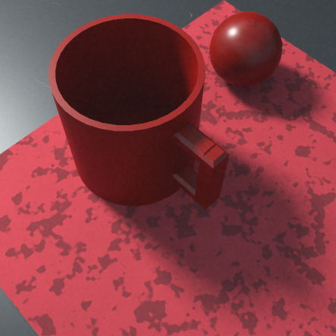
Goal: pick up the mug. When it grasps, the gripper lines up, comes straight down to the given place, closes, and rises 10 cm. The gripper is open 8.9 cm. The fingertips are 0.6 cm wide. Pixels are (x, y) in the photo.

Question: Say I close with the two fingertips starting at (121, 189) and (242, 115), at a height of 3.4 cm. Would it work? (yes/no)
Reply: yes
